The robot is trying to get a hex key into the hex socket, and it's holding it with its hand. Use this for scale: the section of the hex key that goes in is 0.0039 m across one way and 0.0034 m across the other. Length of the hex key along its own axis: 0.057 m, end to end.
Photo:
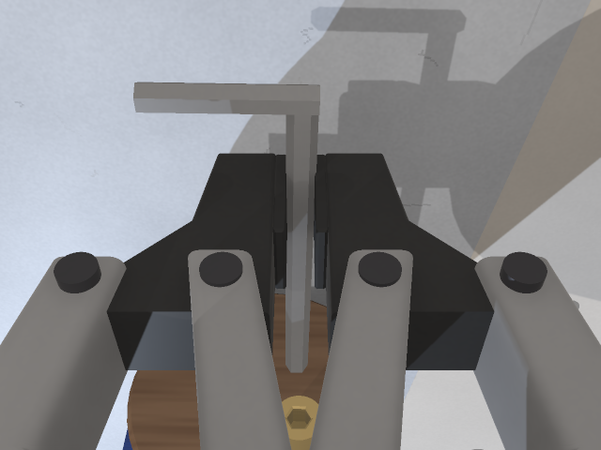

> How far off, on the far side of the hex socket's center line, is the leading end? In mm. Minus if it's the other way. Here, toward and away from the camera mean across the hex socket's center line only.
6

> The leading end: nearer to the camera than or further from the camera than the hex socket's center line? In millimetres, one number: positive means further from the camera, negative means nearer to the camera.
6

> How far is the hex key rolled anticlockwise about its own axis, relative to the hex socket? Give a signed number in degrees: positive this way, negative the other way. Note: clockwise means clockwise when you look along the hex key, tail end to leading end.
1

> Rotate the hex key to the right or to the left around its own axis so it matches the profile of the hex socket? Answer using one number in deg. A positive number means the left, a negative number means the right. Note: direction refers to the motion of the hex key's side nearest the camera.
1

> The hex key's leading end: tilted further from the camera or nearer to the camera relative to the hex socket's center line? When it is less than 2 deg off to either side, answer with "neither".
neither

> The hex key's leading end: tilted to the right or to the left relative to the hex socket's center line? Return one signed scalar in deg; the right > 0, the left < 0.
-1
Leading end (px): [296, 365]
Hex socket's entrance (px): [298, 417]
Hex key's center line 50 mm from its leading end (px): [301, 135]
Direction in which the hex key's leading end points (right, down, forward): [-0.02, 0.71, 0.70]
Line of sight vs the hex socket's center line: 30 deg
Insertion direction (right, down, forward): [-0.01, 0.72, 0.70]

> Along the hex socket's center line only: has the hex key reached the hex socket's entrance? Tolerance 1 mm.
No
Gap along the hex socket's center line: 8 mm
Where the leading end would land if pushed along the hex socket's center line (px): [296, 389]
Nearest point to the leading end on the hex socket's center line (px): [299, 393]
